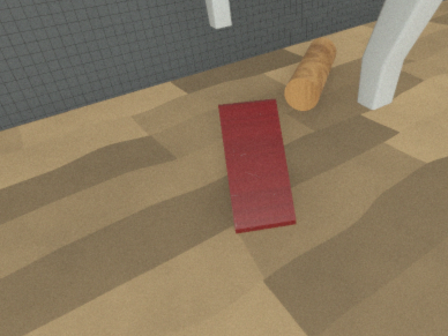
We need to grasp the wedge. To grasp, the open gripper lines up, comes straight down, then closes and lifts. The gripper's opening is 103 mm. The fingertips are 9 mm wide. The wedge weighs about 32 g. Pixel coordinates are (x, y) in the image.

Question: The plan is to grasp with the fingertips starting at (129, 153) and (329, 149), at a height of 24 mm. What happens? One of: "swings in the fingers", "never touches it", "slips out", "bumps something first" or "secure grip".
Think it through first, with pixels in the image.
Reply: Way in: clear.
The fingers overlap it by 13 mm from their tips.
Width at the pads: 30 mm
Once gripped, the pads press on it about 5° from head-on.
Weight: about 32 g
Center of mass: (255, 165), 2 mm horizontally from the middle of where it's gripped
The pads can hold that.
Answer: secure grip
